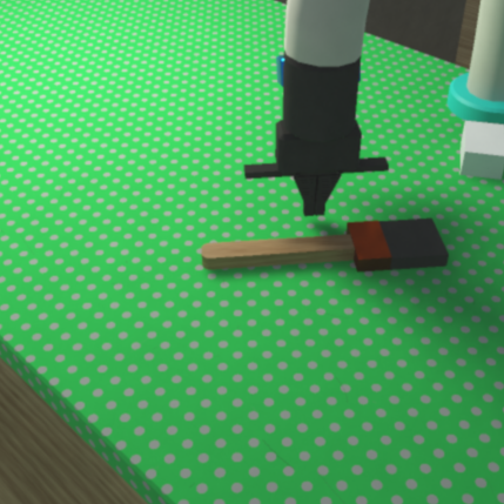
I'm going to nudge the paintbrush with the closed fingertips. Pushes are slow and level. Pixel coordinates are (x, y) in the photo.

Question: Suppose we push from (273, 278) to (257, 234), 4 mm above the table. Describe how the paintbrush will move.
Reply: It slides, and turns clockwise by about 20° (seen from above).

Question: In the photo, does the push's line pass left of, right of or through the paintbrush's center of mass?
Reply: Left of it

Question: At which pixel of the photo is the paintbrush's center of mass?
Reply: (347, 247)
